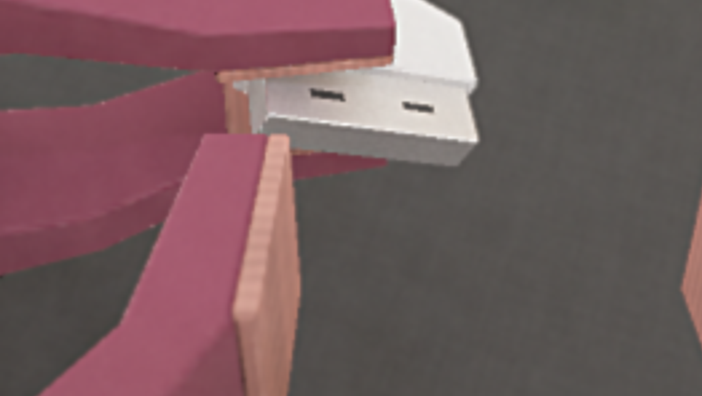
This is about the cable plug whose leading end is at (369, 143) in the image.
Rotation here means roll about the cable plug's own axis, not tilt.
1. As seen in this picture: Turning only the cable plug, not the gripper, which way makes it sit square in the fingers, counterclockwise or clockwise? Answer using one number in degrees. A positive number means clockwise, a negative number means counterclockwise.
-21.8
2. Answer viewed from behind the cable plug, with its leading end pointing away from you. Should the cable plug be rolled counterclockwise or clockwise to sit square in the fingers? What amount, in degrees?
clockwise, 21.8°
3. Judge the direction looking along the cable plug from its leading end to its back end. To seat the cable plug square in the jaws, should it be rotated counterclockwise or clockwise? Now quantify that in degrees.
counterclockwise, 21.8°
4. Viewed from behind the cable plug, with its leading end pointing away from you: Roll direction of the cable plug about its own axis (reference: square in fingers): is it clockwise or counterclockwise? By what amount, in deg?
counterclockwise, 21.8°
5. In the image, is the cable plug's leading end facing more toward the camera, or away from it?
toward
